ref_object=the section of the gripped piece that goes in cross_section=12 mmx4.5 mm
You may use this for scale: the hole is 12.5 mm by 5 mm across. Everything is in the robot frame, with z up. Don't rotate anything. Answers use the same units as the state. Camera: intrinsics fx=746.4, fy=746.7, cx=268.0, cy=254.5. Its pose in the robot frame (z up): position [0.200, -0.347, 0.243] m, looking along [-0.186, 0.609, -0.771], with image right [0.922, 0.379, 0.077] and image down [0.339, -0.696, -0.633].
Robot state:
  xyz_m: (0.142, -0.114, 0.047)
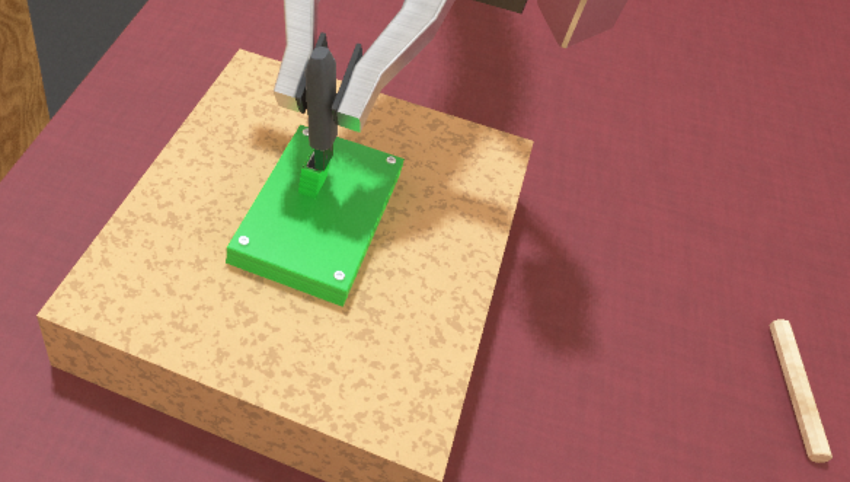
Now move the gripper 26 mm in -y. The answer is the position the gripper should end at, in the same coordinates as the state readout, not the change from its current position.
(0.142, -0.140, 0.047)
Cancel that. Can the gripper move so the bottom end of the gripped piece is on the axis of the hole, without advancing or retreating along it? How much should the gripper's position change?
(-0.004, 0.002, 0.000)
